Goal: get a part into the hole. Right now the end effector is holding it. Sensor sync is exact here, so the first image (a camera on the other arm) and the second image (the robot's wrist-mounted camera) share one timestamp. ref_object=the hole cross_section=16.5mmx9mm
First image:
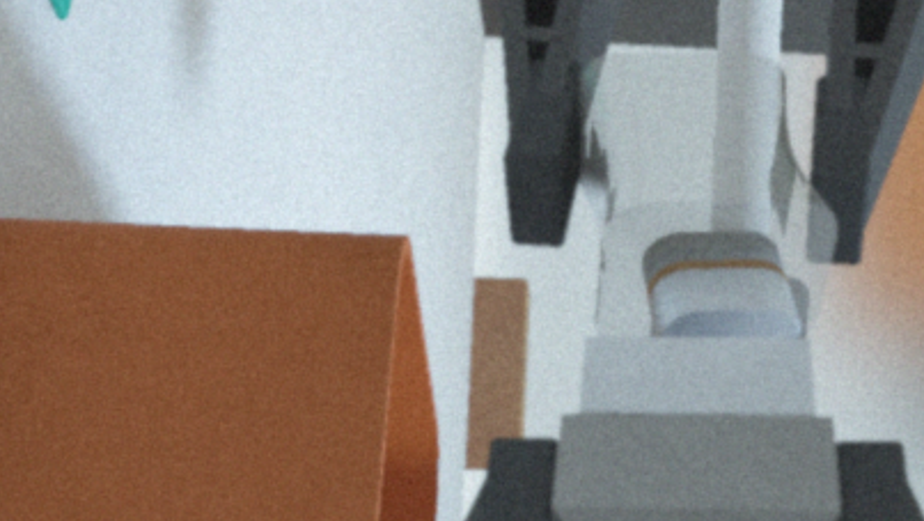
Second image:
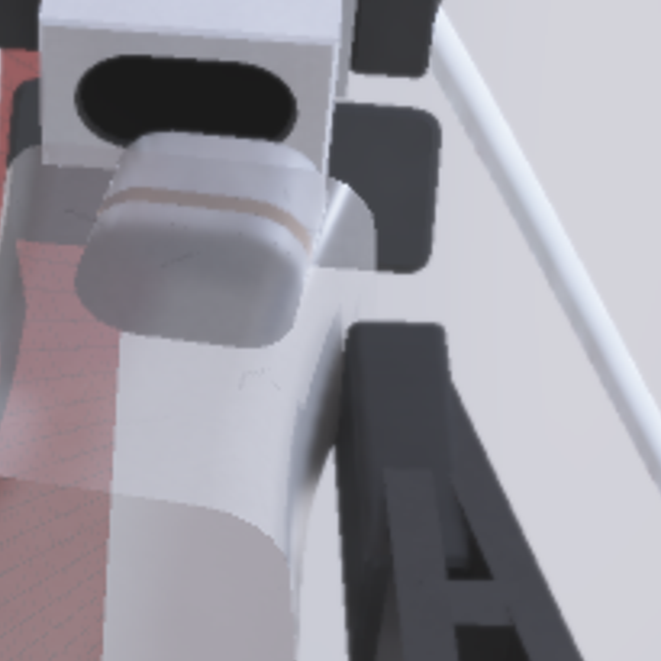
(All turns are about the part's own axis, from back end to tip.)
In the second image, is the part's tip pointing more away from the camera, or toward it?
away

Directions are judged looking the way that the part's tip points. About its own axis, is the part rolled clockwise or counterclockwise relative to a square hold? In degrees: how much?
counterclockwise, 6°
